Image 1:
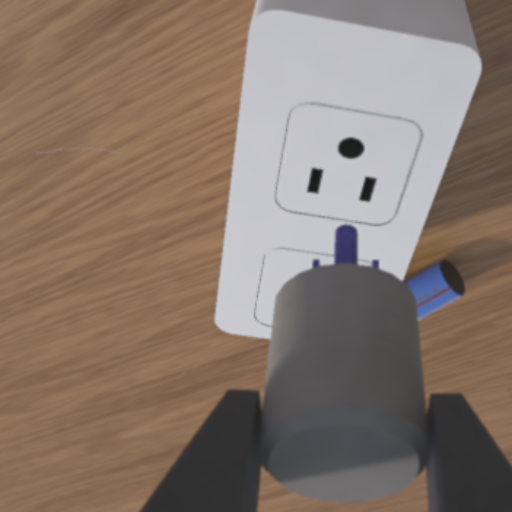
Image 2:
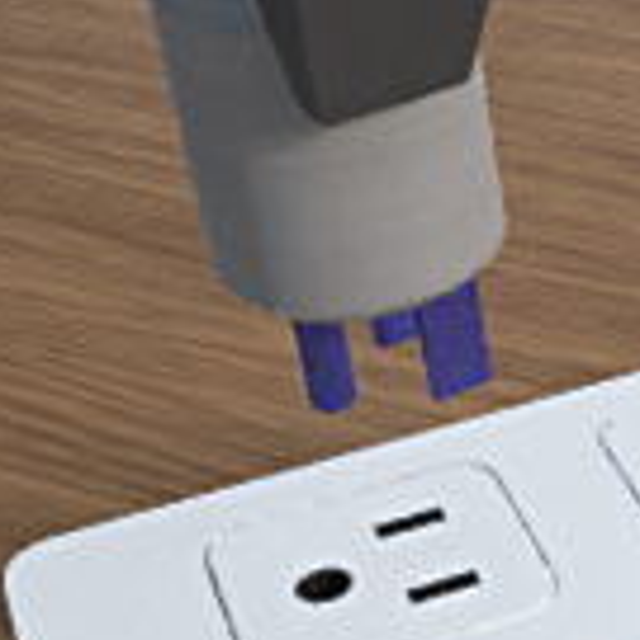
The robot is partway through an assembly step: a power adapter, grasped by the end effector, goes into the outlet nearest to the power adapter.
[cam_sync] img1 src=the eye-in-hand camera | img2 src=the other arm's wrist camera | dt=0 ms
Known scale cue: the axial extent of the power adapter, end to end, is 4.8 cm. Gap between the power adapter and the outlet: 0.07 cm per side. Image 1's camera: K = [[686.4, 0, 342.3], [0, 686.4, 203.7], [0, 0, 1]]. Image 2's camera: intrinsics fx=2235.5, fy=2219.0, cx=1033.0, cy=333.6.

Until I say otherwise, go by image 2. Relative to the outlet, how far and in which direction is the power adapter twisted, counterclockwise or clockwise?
It's twisted 11° counterclockwise.
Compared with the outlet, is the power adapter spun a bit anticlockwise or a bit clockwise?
anticlockwise
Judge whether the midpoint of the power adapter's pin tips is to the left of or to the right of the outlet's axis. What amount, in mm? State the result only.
5 mm right
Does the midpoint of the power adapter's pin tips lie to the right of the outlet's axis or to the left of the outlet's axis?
right
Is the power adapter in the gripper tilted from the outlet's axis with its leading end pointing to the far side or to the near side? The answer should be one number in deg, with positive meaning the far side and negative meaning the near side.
0
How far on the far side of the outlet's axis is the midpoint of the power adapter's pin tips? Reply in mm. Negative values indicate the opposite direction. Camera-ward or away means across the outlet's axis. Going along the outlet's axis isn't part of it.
2
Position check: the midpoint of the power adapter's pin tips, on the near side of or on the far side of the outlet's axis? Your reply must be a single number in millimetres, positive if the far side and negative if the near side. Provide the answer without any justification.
2
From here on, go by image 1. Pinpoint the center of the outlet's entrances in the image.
(345, 168)
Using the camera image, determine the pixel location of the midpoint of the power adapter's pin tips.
(346, 251)
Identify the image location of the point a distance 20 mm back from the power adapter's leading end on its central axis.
(345, 325)
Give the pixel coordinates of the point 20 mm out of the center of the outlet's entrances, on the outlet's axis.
(344, 227)
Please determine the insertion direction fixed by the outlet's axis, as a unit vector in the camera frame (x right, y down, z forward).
[0.02, -0.66, 0.75]
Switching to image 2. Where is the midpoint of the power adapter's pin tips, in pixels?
(388, 382)
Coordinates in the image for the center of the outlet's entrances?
(379, 568)
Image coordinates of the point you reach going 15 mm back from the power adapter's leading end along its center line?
(364, 258)
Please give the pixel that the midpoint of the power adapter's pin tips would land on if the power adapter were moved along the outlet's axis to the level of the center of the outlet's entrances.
(420, 548)
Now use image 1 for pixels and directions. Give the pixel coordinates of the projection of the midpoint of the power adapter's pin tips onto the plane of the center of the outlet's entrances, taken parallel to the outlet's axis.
(347, 185)
